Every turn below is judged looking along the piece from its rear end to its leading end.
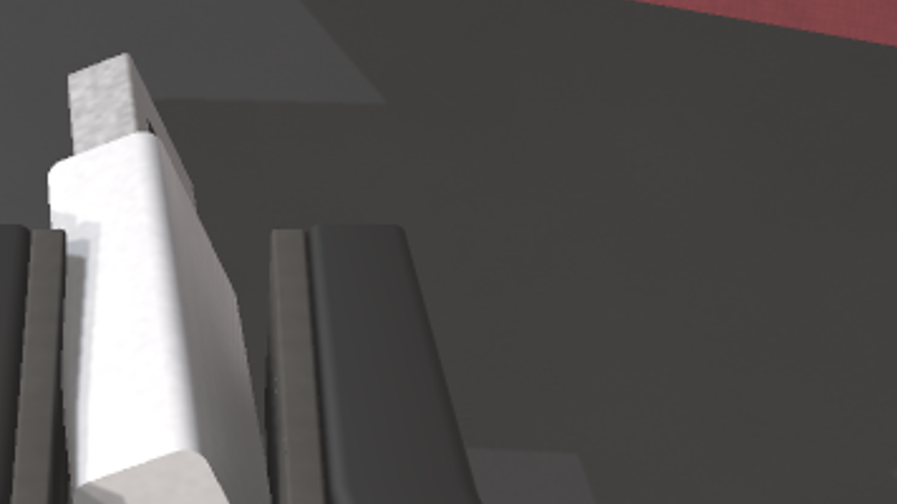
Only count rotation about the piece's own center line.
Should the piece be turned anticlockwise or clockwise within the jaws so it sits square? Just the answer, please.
Clockwise
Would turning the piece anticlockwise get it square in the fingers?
No
